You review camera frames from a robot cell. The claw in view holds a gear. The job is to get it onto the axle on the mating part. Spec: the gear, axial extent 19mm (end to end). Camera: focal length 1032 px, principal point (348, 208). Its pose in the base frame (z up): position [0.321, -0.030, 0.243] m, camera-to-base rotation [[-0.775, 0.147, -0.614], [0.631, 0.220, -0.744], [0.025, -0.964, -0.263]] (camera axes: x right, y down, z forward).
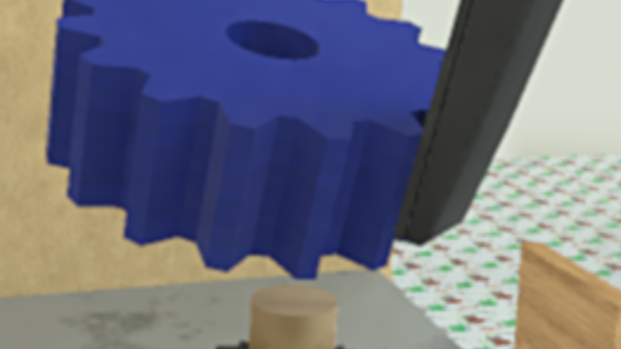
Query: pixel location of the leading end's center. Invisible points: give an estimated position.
(248, 165)

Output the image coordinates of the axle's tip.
(294, 299)

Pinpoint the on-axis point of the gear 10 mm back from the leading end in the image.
(261, 101)

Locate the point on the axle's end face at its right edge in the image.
(337, 301)

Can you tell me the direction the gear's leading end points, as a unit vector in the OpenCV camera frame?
[-0.21, 0.85, 0.48]

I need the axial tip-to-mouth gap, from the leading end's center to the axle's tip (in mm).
18.2

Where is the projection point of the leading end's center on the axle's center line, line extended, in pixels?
(300, 174)

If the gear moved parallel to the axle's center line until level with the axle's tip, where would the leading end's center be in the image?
(244, 288)

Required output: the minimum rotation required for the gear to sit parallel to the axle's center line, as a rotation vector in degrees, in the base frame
[16, -2, 0]

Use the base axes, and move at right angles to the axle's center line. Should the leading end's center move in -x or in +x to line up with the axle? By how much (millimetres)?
3.6 mm -x

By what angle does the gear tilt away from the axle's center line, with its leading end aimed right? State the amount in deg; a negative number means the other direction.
-8

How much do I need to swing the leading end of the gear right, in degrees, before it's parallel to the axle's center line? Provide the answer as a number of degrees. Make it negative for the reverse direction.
8

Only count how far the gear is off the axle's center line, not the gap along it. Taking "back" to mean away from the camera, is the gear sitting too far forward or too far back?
too far back

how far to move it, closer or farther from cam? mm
closer, 3.8 mm

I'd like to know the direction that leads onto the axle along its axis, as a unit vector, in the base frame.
[0.03, -0.03, -1.00]

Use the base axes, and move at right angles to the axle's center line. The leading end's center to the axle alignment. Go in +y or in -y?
+y

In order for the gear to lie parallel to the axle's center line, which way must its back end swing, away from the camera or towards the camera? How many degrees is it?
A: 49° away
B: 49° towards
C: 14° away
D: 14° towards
C

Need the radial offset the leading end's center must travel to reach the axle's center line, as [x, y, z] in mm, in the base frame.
[-3.6, 7.3, -0.3]
